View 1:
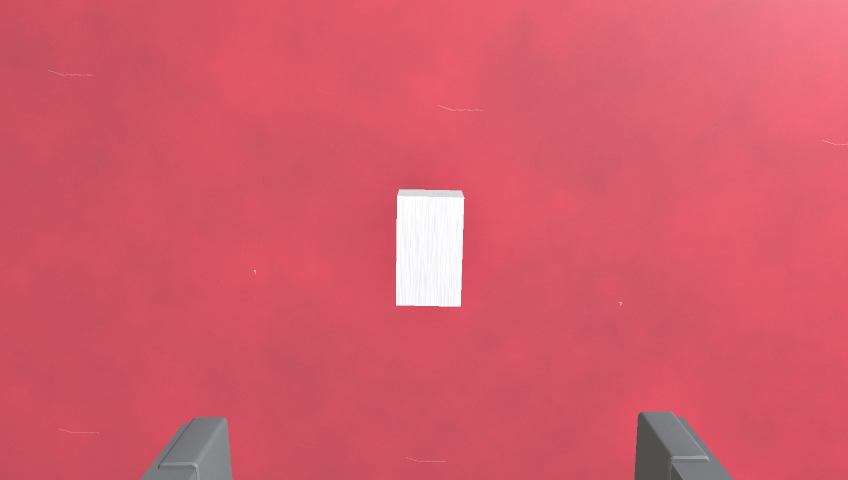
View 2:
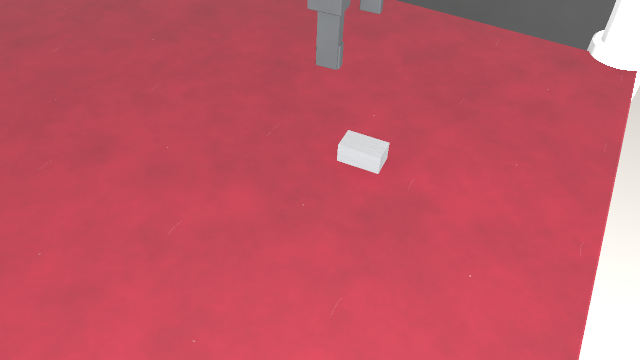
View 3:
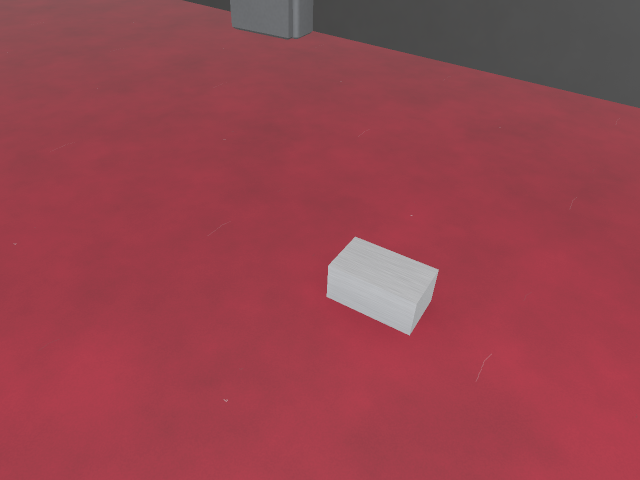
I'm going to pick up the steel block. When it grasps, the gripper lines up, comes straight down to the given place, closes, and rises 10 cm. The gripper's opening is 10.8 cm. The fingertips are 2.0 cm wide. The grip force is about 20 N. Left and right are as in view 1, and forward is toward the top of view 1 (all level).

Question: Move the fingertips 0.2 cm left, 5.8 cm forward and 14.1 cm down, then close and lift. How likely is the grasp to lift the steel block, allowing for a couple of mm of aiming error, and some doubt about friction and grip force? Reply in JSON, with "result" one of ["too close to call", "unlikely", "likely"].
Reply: {"result": "too close to call"}

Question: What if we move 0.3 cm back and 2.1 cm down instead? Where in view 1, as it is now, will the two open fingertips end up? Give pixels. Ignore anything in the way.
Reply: (251, 428) and (613, 423)
